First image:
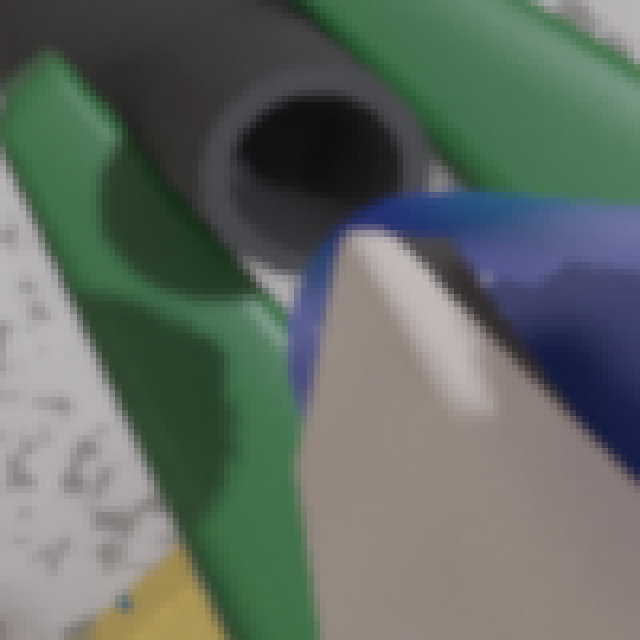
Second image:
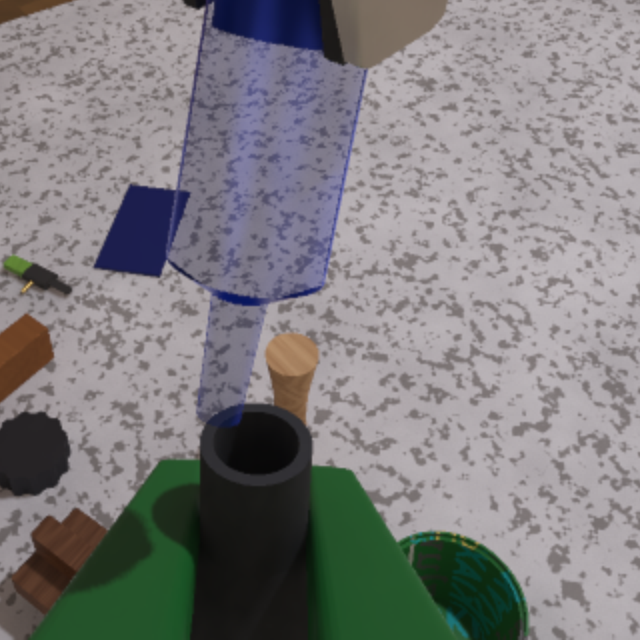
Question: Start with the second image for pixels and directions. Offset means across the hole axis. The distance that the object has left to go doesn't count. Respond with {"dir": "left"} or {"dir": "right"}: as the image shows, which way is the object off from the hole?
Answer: {"dir": "left"}
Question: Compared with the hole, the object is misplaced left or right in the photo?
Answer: Left
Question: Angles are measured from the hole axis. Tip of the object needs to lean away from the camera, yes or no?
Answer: Yes
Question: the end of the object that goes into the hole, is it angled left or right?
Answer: left
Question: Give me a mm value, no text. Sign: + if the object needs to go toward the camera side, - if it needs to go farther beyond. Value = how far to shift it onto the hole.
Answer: -5
